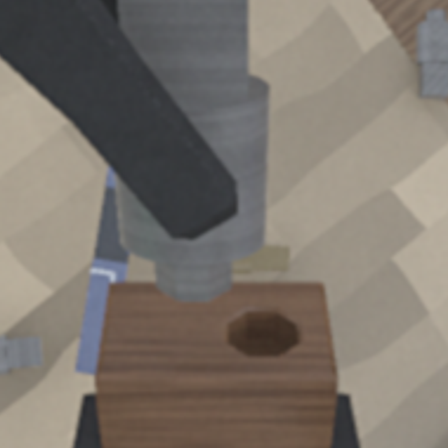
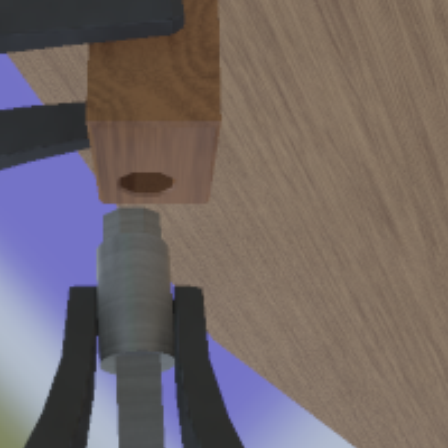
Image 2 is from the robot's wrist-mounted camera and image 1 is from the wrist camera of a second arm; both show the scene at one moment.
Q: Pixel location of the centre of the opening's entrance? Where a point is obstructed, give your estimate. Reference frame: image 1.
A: [262, 330]

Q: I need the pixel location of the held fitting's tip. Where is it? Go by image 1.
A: [194, 280]

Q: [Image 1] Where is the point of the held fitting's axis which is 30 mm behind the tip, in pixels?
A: [186, 34]

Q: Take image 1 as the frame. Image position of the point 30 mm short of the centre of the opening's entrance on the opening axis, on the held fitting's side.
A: [272, 120]

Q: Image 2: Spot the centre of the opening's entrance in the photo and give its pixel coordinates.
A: [146, 184]

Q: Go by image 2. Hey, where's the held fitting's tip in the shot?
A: [131, 217]

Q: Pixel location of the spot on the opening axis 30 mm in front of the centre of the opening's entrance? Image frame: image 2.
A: [145, 350]

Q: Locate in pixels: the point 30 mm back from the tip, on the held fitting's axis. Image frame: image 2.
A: [139, 400]

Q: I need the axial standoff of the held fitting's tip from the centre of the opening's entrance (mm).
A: 9.9 mm

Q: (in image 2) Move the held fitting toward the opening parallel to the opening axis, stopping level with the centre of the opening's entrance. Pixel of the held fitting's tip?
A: [131, 162]

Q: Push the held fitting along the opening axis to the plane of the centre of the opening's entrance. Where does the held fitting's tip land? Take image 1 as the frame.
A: [195, 341]

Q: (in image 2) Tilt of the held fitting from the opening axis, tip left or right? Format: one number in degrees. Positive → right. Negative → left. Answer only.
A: -3

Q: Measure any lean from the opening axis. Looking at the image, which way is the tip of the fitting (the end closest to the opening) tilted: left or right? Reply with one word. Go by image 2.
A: left

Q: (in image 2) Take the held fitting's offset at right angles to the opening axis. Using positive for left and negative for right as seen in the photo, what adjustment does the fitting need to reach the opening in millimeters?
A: -2.5 mm

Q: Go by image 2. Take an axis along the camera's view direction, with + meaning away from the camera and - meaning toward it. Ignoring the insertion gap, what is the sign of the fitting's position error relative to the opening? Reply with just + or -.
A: -
